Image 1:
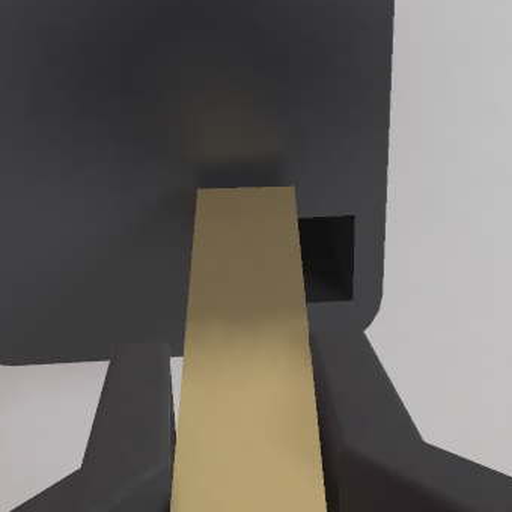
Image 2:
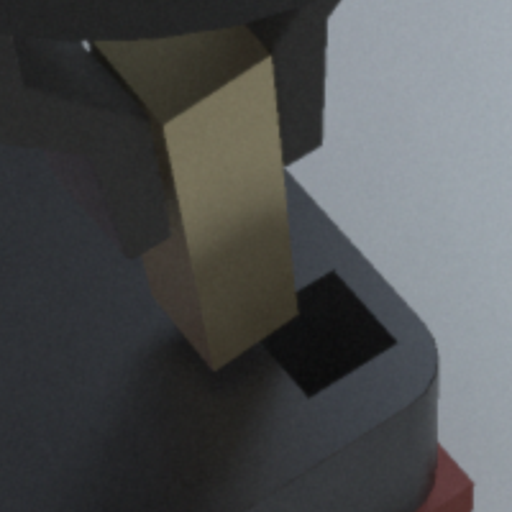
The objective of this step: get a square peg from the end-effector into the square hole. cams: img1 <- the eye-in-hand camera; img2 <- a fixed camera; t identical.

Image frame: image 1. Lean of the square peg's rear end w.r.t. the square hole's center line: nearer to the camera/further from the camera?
further

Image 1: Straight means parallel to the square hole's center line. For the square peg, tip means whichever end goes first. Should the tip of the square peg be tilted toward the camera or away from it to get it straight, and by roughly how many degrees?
Away from the camera, 6°

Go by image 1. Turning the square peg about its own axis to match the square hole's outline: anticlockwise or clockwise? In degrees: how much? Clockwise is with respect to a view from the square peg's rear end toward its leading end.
clockwise, 1 degree

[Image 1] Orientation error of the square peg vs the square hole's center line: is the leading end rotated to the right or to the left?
right

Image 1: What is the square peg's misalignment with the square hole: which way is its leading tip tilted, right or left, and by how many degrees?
Right, 6 degrees

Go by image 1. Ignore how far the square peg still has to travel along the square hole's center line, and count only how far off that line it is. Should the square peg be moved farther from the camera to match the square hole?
Yes

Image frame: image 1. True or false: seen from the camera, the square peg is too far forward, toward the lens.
True

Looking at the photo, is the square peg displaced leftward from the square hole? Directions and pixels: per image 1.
Yes

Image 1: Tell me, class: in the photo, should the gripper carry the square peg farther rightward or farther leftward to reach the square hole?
It should carry it farther rightward.

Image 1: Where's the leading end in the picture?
(247, 227)

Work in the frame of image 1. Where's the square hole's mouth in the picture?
(306, 261)

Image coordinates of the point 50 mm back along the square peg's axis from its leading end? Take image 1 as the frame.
(249, 485)

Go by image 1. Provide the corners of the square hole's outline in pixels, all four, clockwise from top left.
(257, 220), (355, 215), (352, 300), (258, 305)

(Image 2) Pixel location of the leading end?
(224, 304)

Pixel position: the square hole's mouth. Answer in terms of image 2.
(321, 333)

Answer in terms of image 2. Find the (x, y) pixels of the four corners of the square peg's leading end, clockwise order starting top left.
(151, 295), (235, 239), (297, 314), (213, 371)

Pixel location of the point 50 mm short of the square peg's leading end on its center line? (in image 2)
(188, 100)

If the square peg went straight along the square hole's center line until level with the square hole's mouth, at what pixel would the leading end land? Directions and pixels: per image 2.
(228, 325)

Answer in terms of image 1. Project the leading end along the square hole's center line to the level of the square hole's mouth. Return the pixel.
(244, 214)

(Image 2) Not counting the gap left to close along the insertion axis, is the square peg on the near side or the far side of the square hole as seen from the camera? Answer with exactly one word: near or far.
far

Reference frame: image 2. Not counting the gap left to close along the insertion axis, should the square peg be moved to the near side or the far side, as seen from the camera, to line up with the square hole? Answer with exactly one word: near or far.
near
